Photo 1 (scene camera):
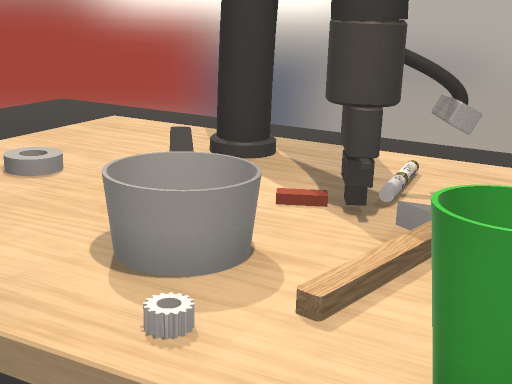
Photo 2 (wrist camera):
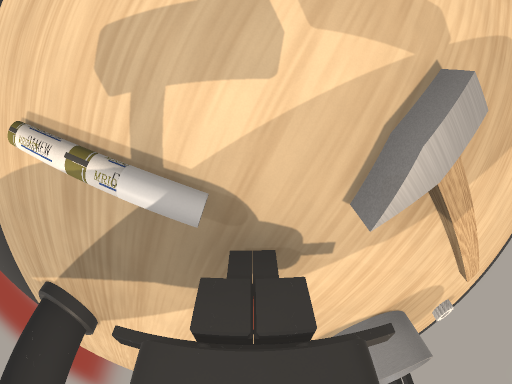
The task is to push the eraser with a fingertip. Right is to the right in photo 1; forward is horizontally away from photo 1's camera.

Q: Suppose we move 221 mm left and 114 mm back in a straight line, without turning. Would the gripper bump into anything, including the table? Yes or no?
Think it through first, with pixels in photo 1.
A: Path of the gripper's tip: (354, 201) to (113, 233)
Height above the table: 6 mm to 6 mm
After 19 mm, a finger hits the eraser at (327, 194).
Answer: Yes
